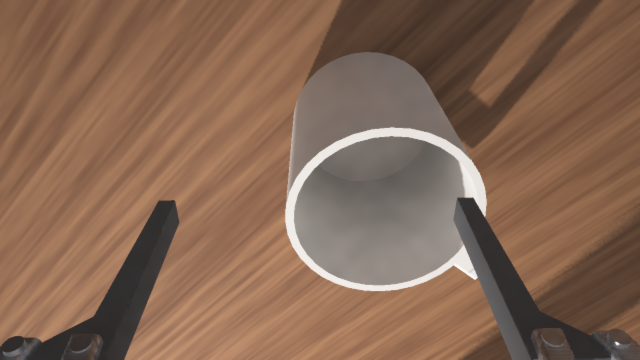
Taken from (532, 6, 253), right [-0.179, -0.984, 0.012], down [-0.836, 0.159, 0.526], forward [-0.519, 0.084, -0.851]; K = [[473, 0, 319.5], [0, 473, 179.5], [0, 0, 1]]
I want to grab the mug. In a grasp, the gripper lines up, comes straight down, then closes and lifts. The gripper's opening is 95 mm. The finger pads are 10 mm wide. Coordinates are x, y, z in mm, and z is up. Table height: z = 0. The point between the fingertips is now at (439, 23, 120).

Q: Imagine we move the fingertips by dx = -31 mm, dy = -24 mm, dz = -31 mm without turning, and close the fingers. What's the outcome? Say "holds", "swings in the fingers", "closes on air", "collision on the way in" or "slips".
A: holds

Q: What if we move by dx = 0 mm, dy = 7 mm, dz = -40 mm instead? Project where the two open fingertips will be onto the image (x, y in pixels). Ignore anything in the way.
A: (184, 158) and (413, 156)

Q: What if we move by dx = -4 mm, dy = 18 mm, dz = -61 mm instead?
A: (174, 147) and (381, 145)

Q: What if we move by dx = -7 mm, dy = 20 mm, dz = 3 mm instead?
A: (126, 242) and (400, 239)

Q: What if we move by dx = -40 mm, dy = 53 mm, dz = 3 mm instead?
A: (78, 320) and (322, 318)

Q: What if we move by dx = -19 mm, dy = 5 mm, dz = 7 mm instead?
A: (177, 270) and (448, 267)

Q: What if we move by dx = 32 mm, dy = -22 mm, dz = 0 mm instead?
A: (212, 116) and (525, 113)
